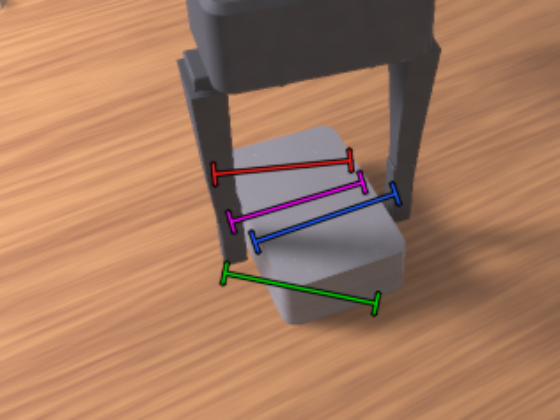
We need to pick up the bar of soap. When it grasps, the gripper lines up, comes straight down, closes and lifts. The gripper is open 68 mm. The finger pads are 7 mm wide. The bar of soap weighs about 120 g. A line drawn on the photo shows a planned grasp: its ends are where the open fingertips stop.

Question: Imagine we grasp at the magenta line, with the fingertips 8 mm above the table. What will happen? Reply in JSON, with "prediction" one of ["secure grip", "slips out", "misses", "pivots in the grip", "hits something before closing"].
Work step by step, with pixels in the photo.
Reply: Open fingertips: [231, 221] and [362, 182]
Way in: clear.
The fingers overlap it by 19 mm from their tips.
Width at the pads: 58 mm
Once gripped, the pads press on it head-on.
Weight: about 120 g
Center of mass: [310, 219], 18 mm horizontally from the middle of where it's gripped
The pads can hold that.
Answer: {"prediction": "secure grip"}
